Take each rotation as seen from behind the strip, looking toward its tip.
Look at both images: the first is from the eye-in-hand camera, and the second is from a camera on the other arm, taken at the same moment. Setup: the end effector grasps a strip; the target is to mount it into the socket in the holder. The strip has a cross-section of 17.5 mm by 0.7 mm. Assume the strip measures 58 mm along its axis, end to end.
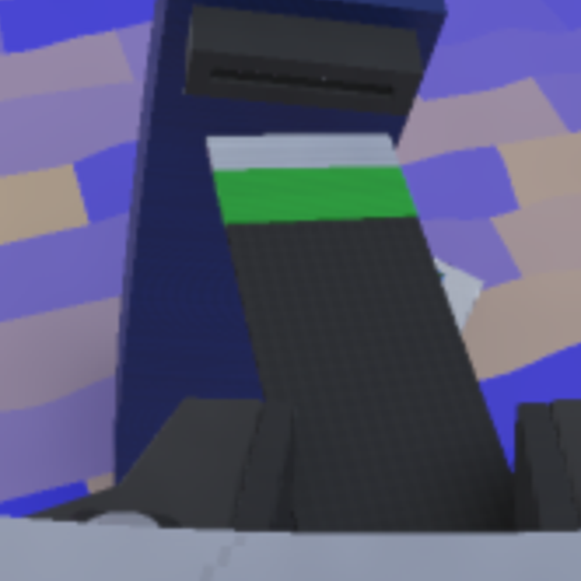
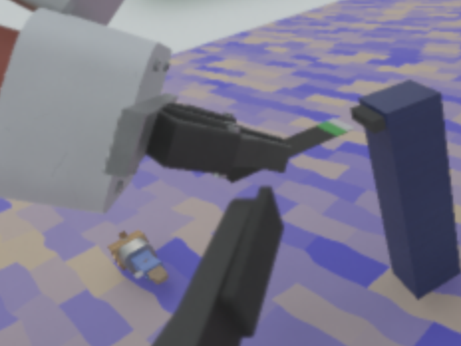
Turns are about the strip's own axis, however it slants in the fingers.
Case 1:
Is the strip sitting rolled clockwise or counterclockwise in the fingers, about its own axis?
clockwise

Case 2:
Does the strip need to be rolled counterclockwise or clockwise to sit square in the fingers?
counterclockwise

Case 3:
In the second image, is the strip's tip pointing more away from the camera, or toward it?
away
